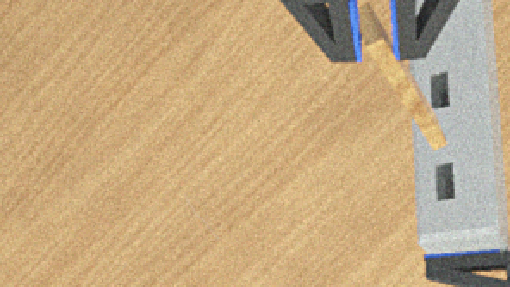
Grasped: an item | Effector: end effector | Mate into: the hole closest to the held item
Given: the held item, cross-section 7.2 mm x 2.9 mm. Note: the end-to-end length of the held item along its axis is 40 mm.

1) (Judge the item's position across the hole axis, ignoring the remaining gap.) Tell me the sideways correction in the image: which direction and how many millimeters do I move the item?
Left, 1.6 mm

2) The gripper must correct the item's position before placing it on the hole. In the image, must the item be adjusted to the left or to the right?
To the left

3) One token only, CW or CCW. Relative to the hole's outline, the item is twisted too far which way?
CCW

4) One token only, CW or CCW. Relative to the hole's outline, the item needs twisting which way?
CW

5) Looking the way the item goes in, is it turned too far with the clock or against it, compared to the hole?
Against it

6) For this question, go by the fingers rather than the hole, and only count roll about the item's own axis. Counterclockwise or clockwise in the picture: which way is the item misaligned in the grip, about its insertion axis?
counterclockwise

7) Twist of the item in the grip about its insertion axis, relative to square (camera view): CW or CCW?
CCW

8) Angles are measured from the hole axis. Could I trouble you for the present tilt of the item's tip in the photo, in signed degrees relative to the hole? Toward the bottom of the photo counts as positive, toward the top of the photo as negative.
+3.1°

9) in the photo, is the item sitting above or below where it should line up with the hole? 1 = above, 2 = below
1

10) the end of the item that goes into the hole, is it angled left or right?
right
